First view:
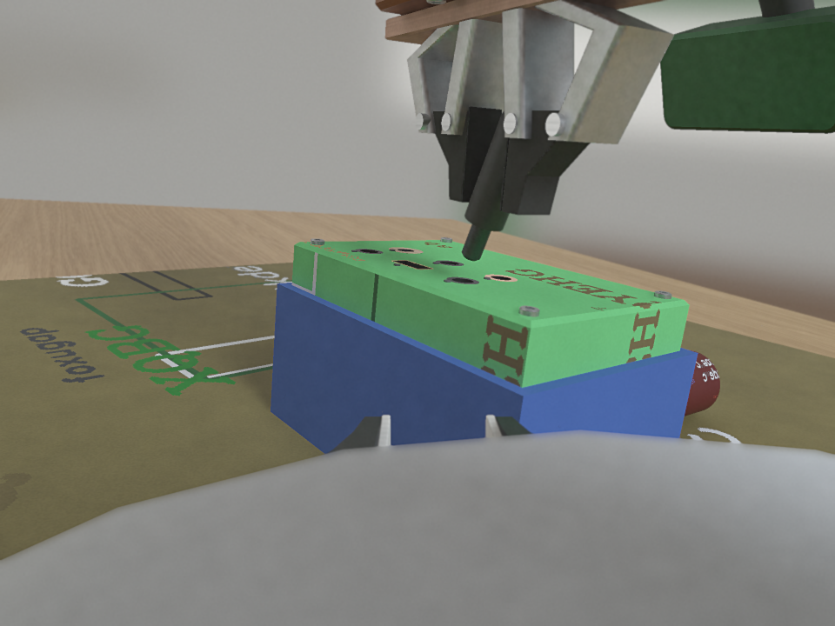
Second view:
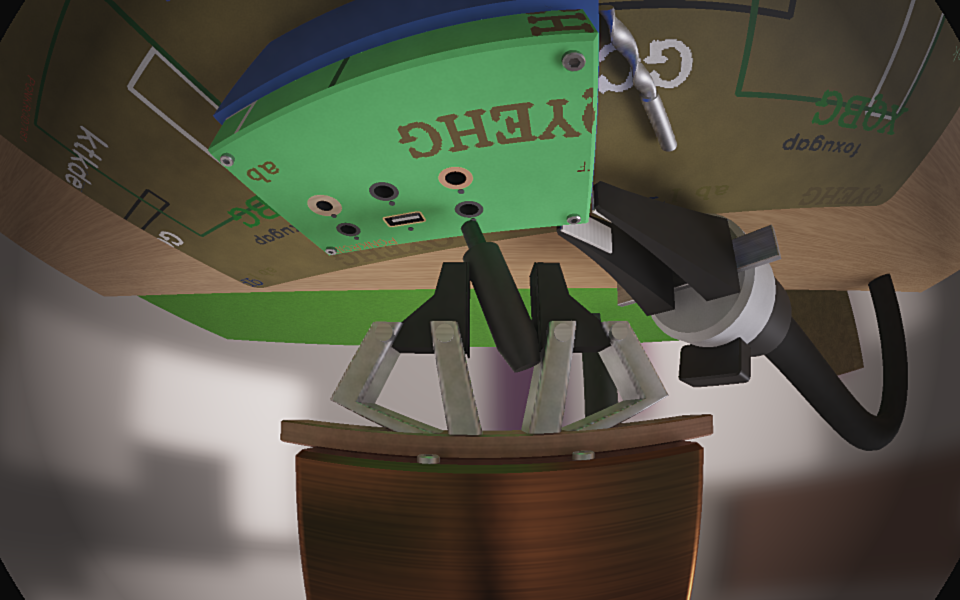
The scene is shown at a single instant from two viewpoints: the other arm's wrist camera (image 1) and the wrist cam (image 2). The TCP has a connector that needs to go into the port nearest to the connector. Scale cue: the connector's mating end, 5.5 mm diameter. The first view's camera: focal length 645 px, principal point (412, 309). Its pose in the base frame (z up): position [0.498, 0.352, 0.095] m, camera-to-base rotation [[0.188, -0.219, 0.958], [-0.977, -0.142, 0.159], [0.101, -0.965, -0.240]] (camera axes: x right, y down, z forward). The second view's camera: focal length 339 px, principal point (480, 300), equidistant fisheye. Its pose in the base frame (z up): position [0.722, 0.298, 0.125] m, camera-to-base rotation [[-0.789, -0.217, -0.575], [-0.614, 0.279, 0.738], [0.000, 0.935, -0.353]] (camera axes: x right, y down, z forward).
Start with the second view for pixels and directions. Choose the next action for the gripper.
Swing the connector's rear end 19° to the left and 4° further from the camera, pivoting on its tip. Shift the connector 1 mm further from the camera. Then push it straight in.
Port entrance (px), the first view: (462, 280)
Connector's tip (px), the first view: (470, 257)
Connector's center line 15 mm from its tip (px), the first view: (489, 208)
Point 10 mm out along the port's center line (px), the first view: (467, 244)
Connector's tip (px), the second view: (468, 224)
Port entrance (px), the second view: (469, 209)
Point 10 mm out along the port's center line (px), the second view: (468, 236)
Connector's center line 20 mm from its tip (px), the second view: (492, 280)
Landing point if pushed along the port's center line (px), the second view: (468, 206)
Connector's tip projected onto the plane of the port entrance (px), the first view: (467, 280)
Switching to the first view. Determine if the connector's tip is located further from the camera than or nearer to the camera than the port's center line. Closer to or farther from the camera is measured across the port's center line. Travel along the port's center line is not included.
Further
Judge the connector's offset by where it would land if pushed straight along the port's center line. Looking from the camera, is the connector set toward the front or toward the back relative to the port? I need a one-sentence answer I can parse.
It is set toward the back.
